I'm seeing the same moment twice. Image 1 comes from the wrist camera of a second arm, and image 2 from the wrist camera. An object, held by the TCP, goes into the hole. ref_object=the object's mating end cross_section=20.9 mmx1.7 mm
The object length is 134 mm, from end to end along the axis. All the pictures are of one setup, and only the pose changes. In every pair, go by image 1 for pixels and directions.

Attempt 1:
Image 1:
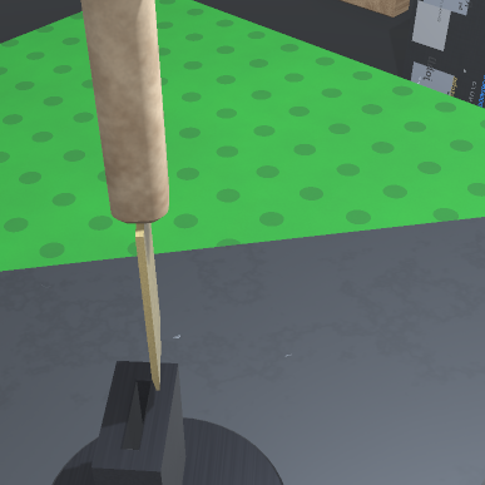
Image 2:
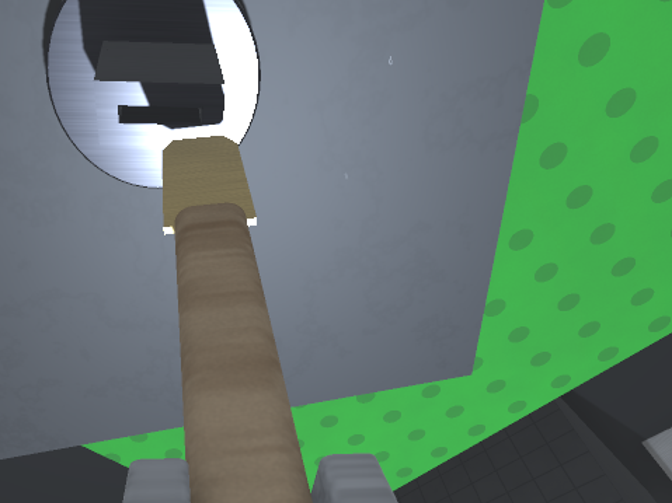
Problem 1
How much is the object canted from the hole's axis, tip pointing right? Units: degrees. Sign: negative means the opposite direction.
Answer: 0
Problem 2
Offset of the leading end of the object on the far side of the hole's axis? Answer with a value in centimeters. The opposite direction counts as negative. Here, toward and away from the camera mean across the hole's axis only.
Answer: +0.9
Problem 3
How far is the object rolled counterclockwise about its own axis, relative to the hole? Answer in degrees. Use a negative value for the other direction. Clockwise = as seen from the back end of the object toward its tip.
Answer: +7
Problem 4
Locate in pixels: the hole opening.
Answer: [137, 412]
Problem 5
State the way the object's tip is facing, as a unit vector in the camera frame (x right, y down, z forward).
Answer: [0.04, 0.70, 0.71]

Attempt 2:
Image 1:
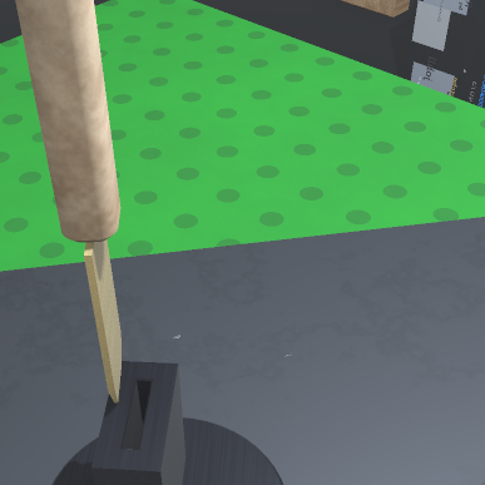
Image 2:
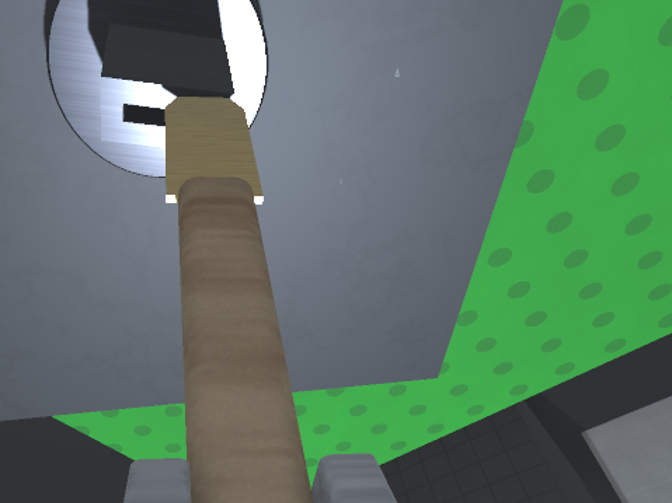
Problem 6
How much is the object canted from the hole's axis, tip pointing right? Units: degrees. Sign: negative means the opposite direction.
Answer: 0
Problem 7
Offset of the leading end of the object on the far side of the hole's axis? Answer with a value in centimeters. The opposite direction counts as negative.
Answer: +1.1
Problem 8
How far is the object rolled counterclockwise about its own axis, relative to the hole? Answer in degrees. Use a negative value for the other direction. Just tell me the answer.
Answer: +6
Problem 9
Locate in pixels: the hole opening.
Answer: [137, 412]
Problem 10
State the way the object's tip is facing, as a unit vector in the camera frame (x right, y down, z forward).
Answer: [0.04, 0.70, 0.71]

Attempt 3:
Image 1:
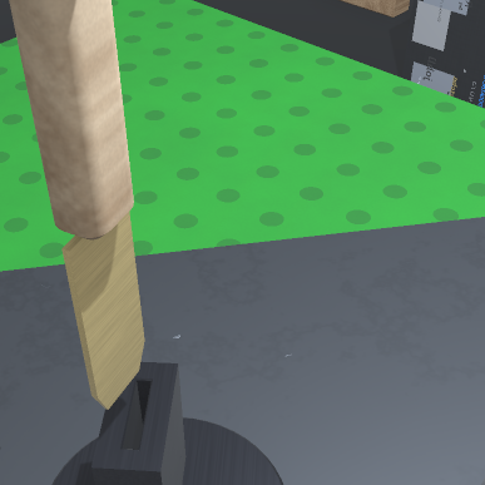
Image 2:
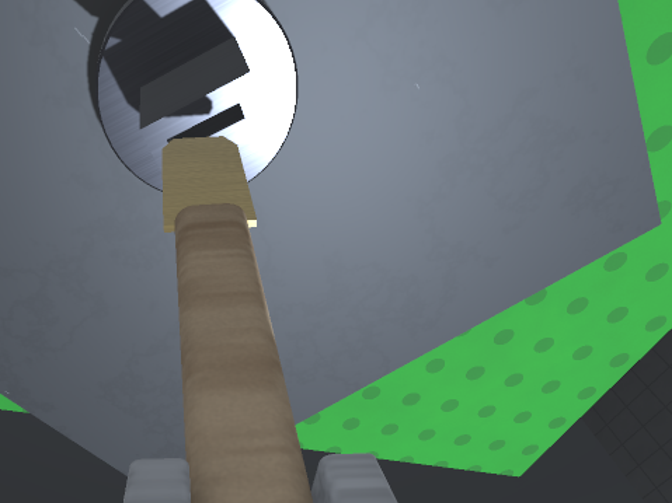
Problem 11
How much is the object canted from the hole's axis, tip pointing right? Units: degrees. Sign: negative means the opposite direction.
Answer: 0
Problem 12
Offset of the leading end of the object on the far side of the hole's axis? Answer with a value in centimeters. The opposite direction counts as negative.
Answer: -0.1
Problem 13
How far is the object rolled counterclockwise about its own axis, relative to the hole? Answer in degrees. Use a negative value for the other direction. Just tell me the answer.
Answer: -23
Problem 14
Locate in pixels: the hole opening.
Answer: [137, 412]
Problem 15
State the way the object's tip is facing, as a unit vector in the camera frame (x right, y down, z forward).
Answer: [0.04, 0.69, 0.72]

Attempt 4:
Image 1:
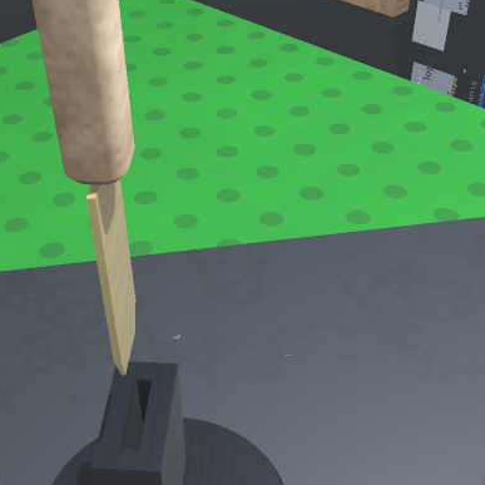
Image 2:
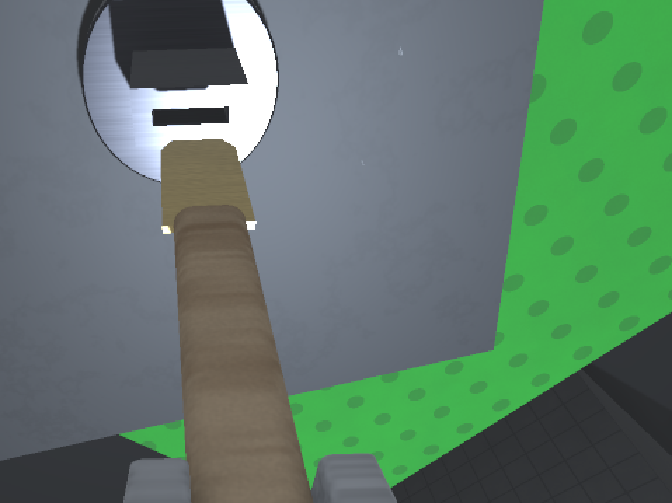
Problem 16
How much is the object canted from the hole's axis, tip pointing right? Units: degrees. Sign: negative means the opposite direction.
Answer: 0
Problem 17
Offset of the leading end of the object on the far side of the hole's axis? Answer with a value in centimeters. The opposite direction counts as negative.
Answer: +0.1
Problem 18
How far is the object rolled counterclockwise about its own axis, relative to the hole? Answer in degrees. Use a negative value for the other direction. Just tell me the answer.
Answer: 0
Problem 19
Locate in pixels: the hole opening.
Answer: [137, 412]
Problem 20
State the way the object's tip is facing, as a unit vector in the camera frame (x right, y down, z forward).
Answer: [0.04, 0.70, 0.71]

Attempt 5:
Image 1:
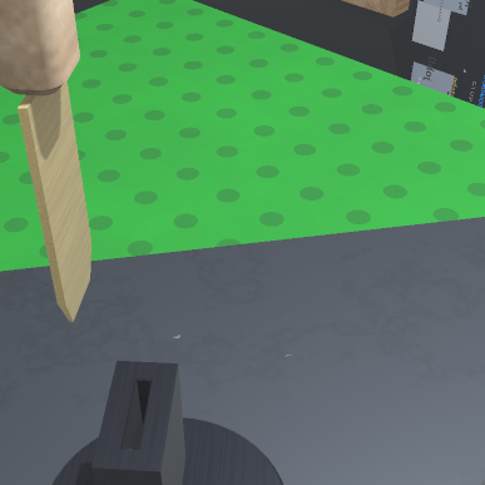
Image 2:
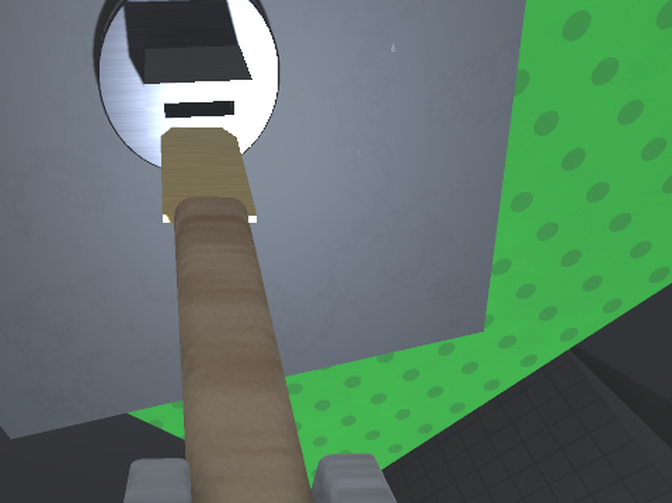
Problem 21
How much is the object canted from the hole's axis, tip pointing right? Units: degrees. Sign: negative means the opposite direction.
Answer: -1
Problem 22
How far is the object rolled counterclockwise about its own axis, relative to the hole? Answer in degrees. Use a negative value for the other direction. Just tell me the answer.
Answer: -3
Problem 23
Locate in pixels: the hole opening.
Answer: [137, 412]
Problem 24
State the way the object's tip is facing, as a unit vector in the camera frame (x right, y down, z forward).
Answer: [0.03, 0.70, 0.71]

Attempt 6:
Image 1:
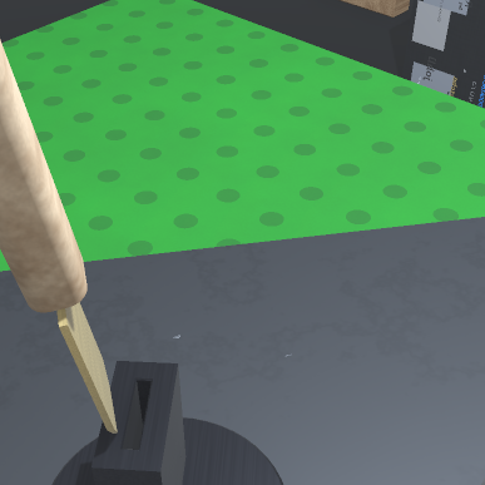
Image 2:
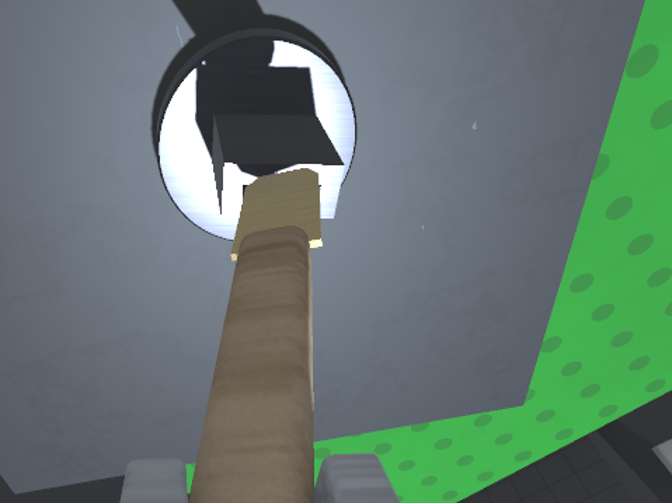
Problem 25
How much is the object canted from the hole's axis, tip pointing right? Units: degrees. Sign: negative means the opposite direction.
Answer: +7
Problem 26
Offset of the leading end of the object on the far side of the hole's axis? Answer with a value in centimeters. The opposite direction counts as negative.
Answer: +0.1
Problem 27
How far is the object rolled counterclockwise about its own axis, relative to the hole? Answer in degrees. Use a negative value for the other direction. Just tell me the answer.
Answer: +16
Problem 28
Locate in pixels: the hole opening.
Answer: [137, 412]
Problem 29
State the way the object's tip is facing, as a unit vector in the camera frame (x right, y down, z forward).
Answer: [0.13, 0.55, 0.83]
